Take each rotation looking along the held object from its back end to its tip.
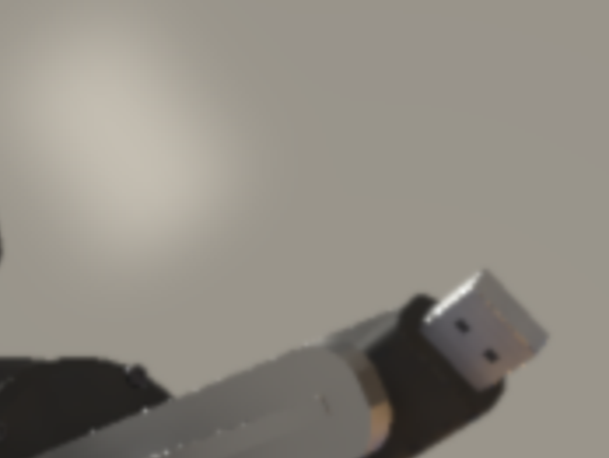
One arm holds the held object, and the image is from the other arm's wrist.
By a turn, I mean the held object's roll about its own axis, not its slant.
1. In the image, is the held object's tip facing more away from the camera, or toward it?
Toward
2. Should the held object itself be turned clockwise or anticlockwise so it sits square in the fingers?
Anticlockwise
